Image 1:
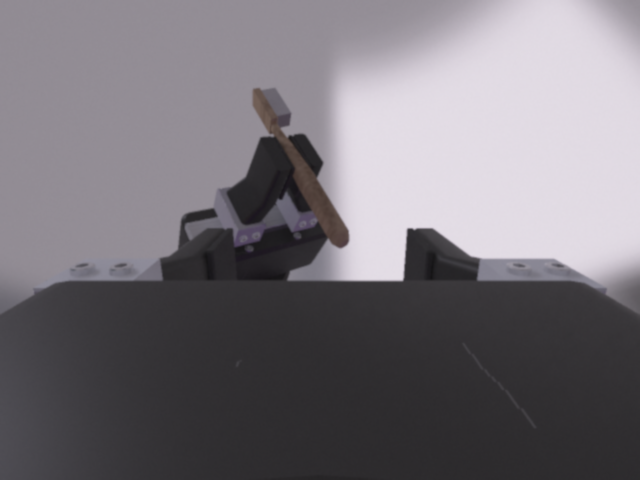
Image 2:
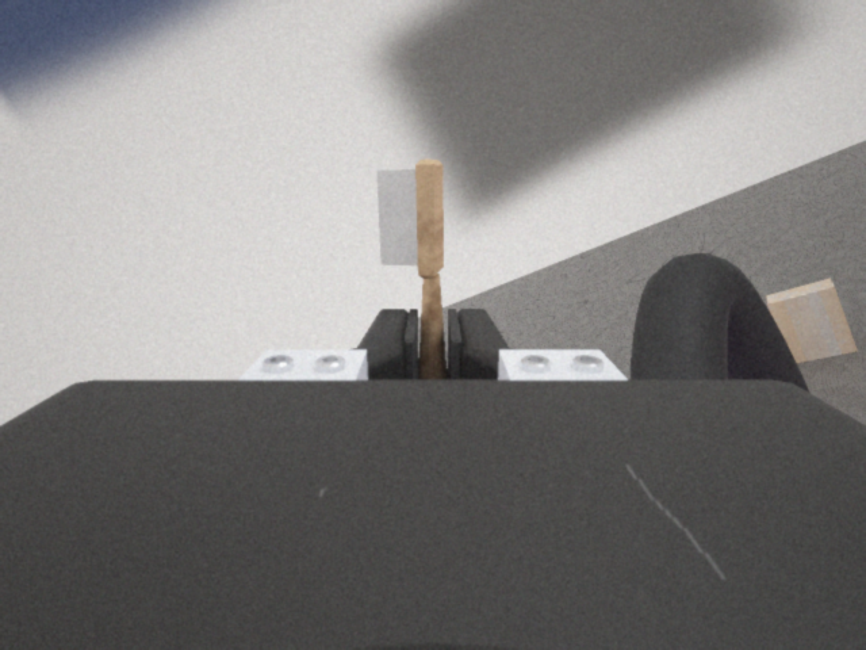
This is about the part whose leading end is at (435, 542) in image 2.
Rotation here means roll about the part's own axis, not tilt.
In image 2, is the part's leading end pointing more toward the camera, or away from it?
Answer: Away

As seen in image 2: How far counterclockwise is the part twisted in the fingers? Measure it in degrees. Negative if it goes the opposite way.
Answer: -11.5

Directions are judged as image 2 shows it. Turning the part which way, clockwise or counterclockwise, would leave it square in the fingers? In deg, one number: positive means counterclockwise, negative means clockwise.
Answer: 11.5

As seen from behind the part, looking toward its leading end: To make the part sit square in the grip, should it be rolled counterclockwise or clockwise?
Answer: Counterclockwise
